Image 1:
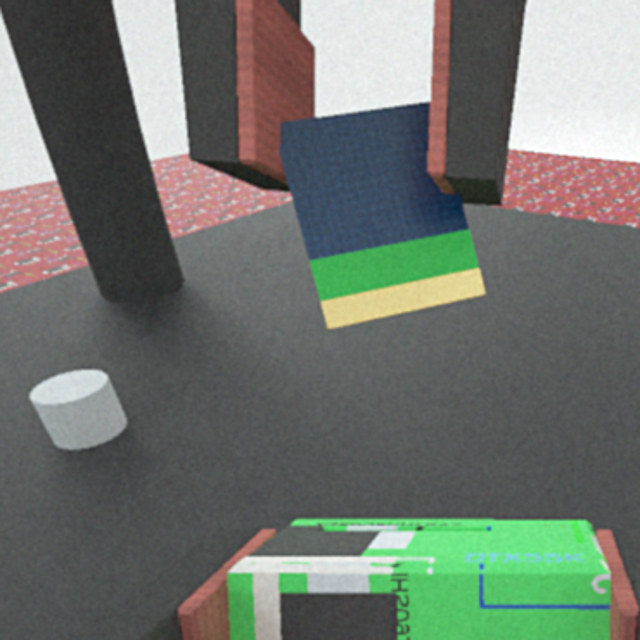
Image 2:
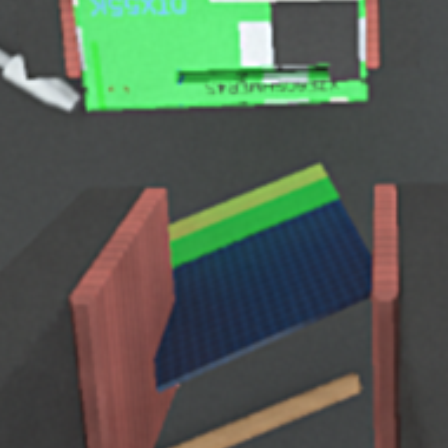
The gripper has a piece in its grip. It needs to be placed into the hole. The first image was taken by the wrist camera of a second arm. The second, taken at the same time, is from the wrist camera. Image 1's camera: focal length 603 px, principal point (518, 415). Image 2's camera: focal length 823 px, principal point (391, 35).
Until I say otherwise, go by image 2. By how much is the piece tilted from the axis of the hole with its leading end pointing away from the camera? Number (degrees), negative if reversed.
5
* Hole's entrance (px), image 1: (406, 528)
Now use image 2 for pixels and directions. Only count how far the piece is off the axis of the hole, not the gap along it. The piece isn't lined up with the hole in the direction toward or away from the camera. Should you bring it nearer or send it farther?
Nearer
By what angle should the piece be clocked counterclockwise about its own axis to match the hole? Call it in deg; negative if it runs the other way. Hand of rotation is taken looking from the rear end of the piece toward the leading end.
-15
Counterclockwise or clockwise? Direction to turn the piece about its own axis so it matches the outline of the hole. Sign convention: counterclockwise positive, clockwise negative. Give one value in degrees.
-15
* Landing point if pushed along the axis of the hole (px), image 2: (255, 107)
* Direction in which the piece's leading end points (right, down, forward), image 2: [-0.31, -0.27, 0.91]
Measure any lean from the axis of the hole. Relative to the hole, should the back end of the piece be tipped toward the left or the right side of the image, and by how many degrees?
Toward the left side, 13 degrees
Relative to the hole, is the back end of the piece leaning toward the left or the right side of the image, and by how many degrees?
Toward the right side, 13 degrees
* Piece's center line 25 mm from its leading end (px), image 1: (364, 143)
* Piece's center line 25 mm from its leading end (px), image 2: (268, 311)
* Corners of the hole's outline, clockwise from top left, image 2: (174, 71), (328, 66), (328, 78), (175, 83)
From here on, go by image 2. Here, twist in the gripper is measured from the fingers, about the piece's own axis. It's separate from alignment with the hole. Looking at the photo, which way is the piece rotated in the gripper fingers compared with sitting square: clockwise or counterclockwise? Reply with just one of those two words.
counterclockwise
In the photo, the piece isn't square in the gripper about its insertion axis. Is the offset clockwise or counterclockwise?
Counterclockwise
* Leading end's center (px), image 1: (409, 311)
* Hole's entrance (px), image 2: (252, 75)
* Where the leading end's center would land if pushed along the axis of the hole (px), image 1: (412, 518)
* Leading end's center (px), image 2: (235, 202)
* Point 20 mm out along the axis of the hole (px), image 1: (404, 392)
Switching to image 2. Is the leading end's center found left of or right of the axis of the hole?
Right
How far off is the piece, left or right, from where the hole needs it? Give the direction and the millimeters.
1.7 mm right
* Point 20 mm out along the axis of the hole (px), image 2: (240, 124)
